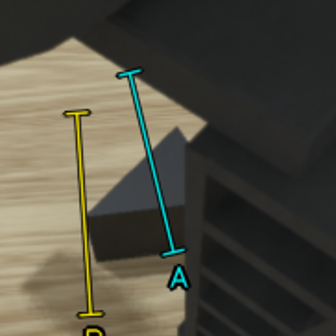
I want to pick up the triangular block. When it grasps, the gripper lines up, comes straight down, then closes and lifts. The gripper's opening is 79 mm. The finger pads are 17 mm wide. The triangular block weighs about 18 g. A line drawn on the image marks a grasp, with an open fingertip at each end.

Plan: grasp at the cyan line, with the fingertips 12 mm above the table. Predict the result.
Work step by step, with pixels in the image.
Open fingertips: (129, 73) and (173, 252)
Way in: clear.
The fingers overlap it by 19 mm from their tips.
Width at the pads: 29 mm
Once gripped, the pads press on it head-on.
Weight: about 18 g
Center of mass: (164, 205), 2 mm horizontally from the middle of where it's gripped
The pads can hold that.
Answer: It's held firmly, and lifts cleanly.
